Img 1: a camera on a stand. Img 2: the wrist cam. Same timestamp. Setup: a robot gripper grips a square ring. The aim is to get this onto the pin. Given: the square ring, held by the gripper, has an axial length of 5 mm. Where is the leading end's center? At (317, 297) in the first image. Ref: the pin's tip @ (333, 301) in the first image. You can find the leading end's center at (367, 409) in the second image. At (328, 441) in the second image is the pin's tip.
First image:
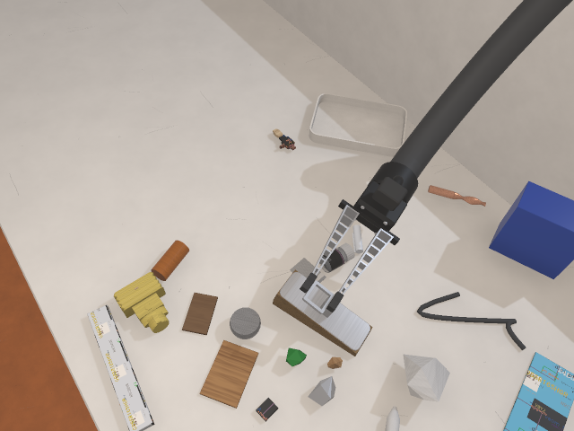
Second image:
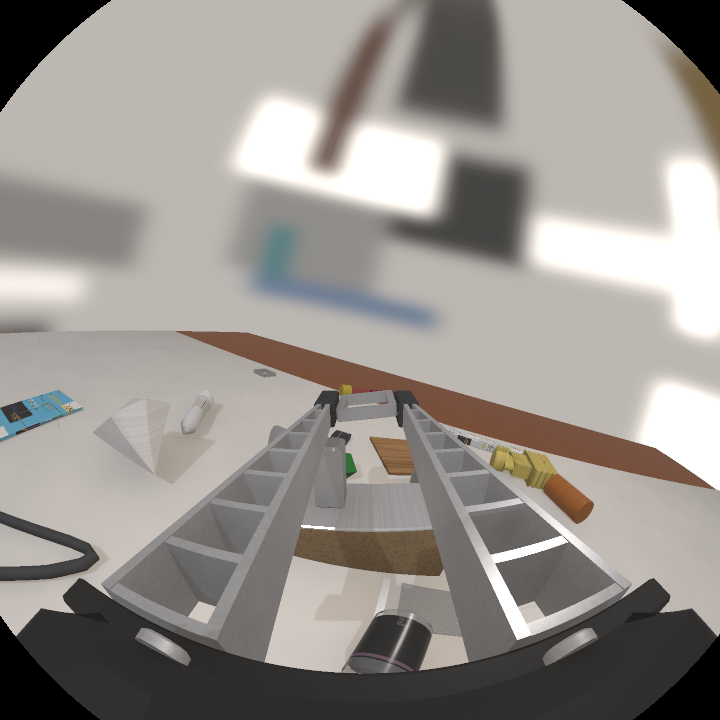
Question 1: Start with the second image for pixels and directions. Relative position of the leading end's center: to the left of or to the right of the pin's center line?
right
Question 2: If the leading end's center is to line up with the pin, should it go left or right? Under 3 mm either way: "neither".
left
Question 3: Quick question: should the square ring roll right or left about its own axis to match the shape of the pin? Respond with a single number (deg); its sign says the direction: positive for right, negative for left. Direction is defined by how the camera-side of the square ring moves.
-1
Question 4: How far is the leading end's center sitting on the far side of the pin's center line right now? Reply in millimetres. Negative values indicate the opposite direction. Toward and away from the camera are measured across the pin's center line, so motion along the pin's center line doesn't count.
12.2
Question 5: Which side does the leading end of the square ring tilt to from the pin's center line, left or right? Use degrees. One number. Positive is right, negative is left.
6
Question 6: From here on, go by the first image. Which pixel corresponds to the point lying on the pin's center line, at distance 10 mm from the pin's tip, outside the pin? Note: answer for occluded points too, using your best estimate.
(336, 298)
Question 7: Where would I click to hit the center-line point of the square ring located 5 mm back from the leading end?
(319, 296)
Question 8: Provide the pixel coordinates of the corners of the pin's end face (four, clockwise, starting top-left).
(332, 295), (339, 300), (334, 307), (327, 302)
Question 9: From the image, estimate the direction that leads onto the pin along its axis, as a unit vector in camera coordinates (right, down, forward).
[-0.21, 0.46, 0.86]
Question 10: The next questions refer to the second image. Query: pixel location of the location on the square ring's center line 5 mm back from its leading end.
(366, 400)
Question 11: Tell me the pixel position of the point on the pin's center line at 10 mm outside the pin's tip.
(327, 422)
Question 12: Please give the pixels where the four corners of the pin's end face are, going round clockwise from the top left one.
(319, 437), (340, 437), (338, 447), (315, 446)
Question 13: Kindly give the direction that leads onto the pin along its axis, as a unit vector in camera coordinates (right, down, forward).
[0.00, 0.99, 0.15]
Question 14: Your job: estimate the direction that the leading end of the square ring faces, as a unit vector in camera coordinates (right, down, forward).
[0.11, 0.98, 0.15]
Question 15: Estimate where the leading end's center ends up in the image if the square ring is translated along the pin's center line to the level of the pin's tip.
(367, 431)
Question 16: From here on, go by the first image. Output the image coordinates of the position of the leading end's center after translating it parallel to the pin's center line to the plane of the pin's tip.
(314, 301)
